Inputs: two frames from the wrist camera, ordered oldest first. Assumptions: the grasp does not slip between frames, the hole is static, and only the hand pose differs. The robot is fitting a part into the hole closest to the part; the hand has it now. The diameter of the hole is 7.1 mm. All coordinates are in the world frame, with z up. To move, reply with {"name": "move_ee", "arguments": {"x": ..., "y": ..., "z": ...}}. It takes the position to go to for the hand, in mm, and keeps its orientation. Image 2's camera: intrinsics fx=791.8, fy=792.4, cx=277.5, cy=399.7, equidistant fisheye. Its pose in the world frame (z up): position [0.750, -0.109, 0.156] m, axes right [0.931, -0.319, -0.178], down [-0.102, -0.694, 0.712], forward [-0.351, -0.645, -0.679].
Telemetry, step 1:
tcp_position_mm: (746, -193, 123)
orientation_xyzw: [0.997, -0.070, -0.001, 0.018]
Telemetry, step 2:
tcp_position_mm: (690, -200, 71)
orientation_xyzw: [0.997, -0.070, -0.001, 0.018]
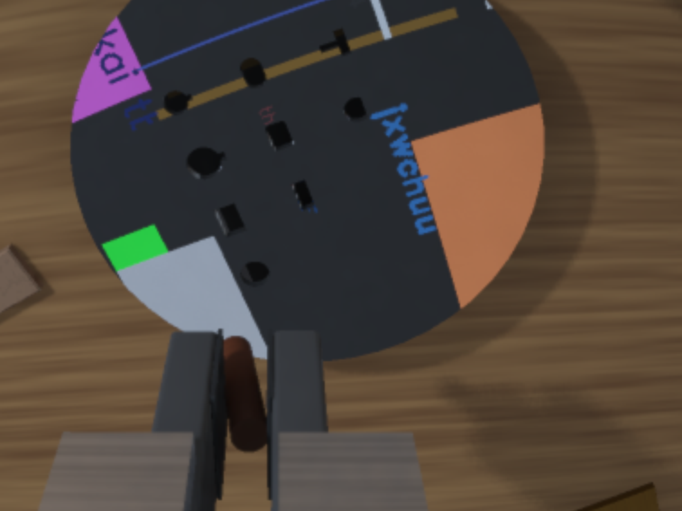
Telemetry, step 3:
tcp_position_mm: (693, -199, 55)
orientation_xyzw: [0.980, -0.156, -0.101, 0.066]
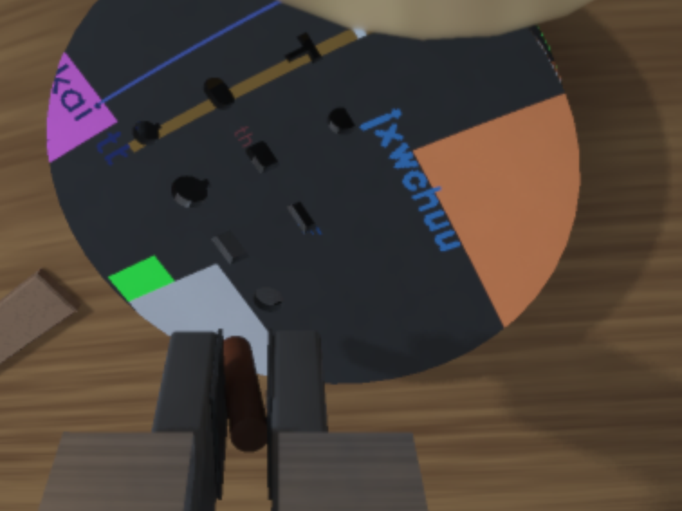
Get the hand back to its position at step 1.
{"name": "move_ee", "arguments": {"x": 746, "y": -193, "z": 123}}

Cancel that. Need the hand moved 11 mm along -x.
{"name": "move_ee", "arguments": {"x": 682, "y": -199, "z": 55}}
